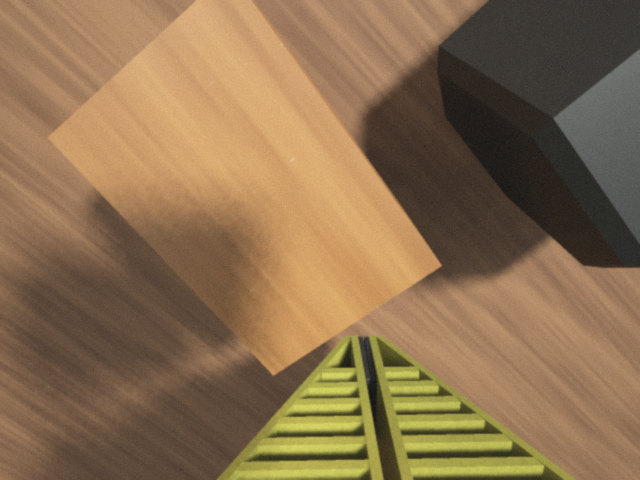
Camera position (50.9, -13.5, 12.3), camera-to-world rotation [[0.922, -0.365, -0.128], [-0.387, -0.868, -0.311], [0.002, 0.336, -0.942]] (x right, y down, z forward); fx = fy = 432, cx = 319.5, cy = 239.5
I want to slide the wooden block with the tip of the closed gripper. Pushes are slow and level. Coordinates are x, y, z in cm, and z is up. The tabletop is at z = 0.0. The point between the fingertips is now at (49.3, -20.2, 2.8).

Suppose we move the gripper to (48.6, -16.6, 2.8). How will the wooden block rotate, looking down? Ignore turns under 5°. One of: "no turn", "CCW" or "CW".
CW

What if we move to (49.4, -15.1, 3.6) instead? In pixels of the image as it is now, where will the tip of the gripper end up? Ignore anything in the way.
(281, 191)
